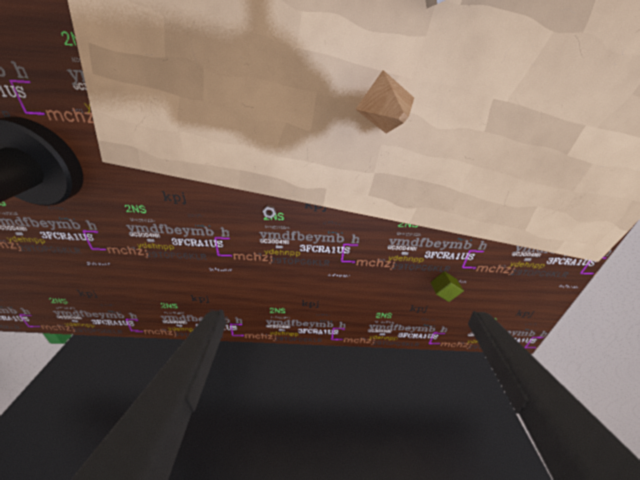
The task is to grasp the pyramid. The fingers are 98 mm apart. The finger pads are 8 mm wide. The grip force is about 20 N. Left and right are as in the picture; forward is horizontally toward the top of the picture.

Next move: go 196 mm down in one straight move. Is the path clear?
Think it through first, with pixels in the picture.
Path of the gripper's tip: [347, 316] to [332, 161]
Height above the table: 219 mm to 23 mm
Nothing is in the way.
Answer: Yes.
